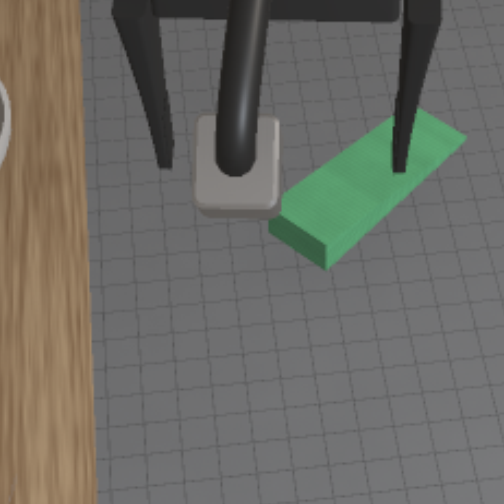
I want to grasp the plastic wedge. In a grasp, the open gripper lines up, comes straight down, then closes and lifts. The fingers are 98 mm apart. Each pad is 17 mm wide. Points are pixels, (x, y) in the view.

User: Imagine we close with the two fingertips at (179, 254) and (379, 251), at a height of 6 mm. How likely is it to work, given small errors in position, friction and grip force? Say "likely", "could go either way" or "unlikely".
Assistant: unlikely
